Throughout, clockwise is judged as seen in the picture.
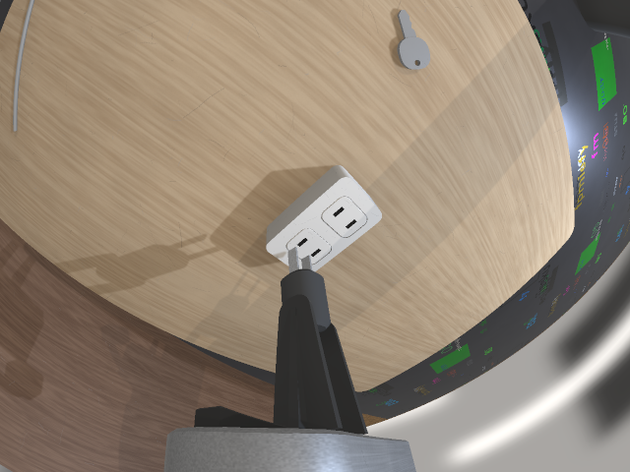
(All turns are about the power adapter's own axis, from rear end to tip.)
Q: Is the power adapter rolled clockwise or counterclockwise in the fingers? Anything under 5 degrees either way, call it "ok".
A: counterclockwise
